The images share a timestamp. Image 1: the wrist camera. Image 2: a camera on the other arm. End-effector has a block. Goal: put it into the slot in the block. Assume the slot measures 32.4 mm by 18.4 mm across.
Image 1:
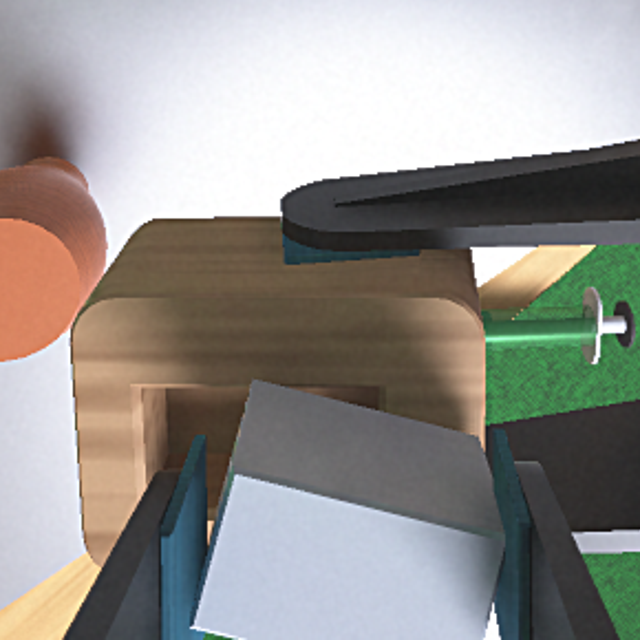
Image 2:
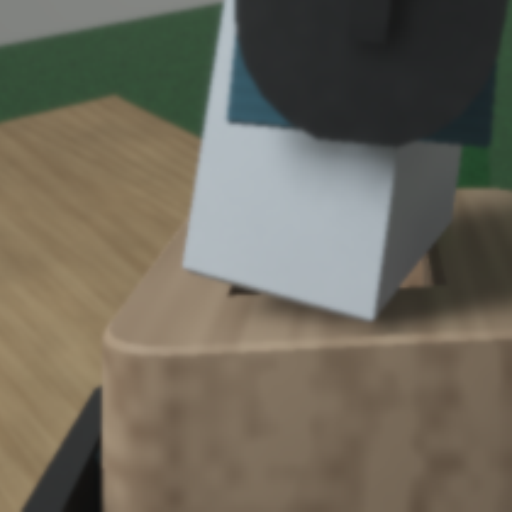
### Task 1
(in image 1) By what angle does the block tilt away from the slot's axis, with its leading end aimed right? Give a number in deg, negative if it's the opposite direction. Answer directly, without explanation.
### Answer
-2
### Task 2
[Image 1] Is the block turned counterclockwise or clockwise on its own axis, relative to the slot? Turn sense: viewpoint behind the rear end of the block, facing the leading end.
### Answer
clockwise
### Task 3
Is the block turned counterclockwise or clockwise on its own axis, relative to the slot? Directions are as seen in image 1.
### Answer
clockwise
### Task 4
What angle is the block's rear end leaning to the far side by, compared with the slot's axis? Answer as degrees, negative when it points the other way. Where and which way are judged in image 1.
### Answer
-12
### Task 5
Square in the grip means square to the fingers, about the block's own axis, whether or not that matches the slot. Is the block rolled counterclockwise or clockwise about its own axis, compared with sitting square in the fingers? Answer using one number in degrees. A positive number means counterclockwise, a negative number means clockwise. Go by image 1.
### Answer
-16
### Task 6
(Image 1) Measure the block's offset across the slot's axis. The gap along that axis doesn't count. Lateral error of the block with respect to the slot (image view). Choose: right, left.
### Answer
Right
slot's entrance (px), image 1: (260, 453)
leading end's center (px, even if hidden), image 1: (349, 470)
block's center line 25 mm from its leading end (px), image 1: (351, 580)
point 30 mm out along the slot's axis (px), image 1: (216, 638)
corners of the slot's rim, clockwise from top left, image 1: (138, 391), (377, 391), (379, 514), (145, 514)
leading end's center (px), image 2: (332, 247)
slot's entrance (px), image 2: (341, 243)
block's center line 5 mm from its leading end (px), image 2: (339, 195)
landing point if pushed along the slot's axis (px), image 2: (333, 275)
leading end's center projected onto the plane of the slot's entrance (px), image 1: (350, 457)
